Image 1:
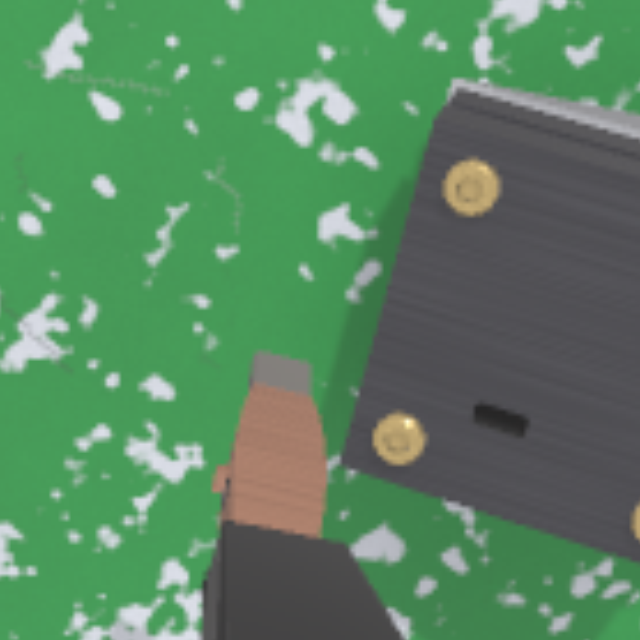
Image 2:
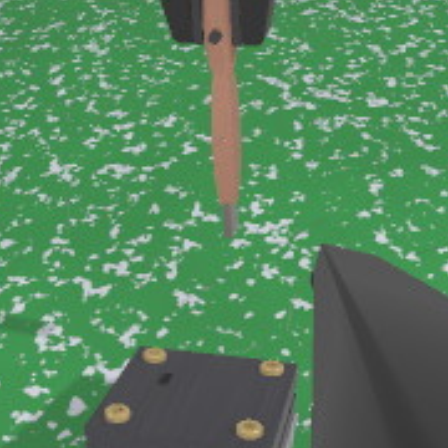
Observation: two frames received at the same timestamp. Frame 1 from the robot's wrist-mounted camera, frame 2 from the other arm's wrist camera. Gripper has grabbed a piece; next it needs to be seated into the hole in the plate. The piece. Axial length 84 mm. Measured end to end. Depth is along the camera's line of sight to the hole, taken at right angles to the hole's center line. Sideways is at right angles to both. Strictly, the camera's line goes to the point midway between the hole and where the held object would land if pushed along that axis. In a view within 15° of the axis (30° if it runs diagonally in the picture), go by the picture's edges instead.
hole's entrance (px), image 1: (500, 420)
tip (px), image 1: (281, 366)
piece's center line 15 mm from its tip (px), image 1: (276, 439)
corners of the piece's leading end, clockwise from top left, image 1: (255, 349), (312, 362), (306, 383), (249, 369)
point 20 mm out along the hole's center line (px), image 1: (468, 494)
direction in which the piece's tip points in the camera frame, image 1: [0.08, -0.47, 0.88]
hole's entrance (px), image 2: (164, 378)
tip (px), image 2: (231, 232)
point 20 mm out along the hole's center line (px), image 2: (163, 297)
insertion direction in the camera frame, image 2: [-0.03, 0.86, 0.51]
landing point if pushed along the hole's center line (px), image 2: (228, 348)
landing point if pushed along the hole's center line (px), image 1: (352, 271)
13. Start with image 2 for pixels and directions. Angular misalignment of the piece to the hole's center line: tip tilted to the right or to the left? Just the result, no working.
right
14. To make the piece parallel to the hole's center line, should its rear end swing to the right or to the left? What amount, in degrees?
4° right
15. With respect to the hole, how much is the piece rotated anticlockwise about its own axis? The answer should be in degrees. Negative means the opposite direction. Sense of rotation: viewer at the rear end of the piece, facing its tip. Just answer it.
-1
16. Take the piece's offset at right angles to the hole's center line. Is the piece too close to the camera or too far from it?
Too far
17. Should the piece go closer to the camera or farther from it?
Closer
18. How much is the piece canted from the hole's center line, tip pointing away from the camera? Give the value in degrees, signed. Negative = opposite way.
13
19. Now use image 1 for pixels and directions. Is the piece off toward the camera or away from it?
toward
